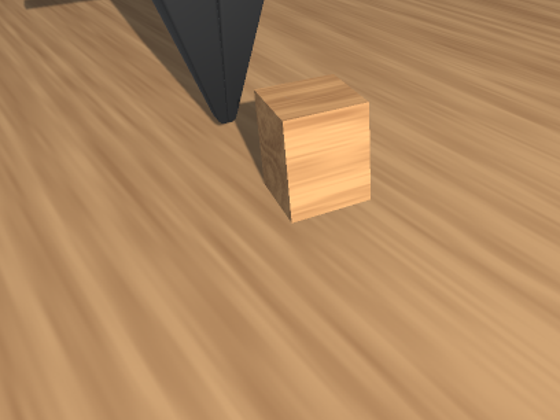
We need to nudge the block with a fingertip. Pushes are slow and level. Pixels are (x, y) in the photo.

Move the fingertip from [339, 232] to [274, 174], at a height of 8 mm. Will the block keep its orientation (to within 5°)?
No.
